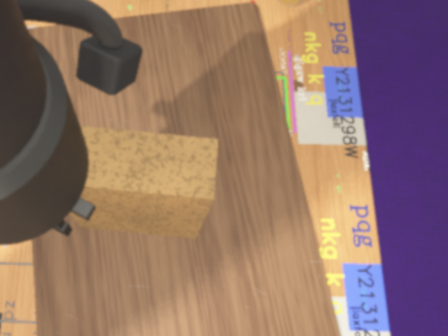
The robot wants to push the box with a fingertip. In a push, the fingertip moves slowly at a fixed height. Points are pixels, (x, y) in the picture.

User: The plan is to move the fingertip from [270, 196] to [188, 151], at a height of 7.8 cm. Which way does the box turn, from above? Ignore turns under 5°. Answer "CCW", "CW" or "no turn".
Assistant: CCW
